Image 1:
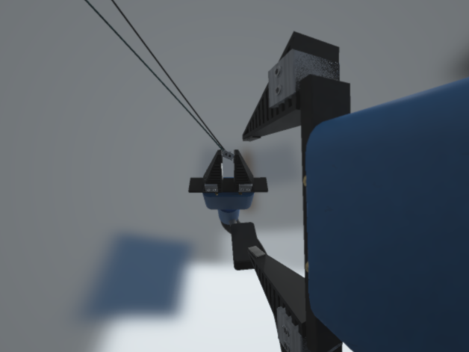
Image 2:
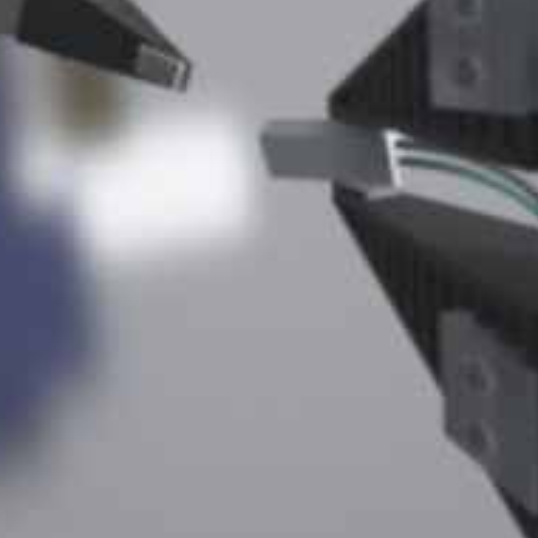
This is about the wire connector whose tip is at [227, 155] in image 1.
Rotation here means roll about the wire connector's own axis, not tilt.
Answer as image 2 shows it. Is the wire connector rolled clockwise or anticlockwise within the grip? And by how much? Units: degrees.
24° anticlockwise
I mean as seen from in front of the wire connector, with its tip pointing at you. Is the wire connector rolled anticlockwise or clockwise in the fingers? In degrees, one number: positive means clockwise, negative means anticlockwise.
24
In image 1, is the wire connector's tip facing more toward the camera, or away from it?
Toward
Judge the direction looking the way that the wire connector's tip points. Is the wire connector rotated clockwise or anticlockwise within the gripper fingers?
Anticlockwise
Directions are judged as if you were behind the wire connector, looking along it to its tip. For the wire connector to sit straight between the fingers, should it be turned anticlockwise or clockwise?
Clockwise
